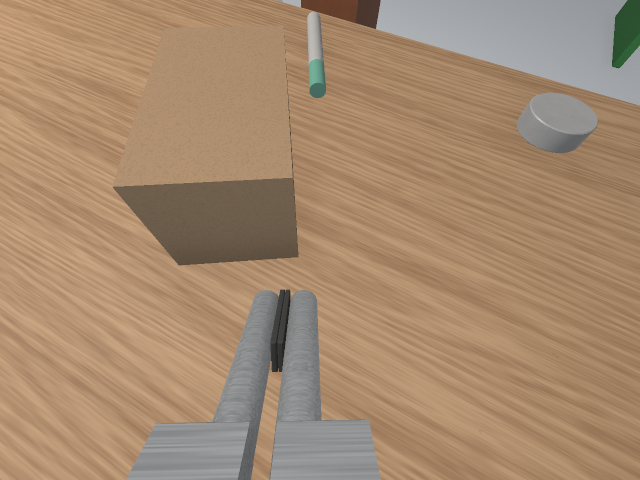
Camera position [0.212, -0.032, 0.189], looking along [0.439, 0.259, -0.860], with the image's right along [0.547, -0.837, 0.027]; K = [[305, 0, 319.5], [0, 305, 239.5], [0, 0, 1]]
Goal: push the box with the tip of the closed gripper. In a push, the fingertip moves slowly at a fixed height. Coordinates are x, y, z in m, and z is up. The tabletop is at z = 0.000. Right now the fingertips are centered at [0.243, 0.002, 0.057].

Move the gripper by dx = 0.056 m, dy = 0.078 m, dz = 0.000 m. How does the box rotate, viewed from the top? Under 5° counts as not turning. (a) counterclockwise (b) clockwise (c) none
c

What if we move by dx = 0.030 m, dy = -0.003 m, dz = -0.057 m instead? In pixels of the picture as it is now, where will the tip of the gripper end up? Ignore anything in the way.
[323, 297]

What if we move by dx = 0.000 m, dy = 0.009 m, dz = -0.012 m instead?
[273, 300]

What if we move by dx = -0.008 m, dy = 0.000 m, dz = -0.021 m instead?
[279, 328]

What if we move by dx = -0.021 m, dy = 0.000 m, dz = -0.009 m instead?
[259, 346]
